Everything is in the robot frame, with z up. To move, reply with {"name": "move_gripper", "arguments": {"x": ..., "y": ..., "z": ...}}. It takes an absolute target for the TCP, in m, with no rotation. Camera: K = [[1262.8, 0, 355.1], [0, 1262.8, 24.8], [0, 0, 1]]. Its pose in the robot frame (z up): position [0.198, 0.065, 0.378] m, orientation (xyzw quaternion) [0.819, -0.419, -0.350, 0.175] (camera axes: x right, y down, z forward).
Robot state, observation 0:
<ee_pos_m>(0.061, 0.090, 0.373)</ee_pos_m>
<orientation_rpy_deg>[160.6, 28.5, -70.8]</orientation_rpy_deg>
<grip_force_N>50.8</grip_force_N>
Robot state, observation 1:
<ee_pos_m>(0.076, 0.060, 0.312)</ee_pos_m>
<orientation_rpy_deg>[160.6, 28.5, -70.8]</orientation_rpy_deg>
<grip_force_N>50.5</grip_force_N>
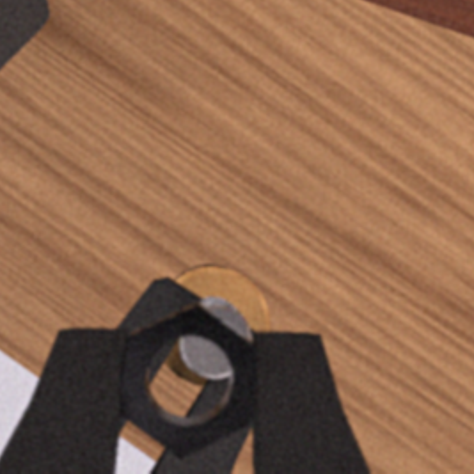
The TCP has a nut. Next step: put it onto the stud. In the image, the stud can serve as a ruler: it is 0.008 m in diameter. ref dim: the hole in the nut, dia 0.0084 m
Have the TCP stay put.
{"name": "move_gripper", "arguments": {"x": 0.076, "y": 0.060, "z": 0.312}}
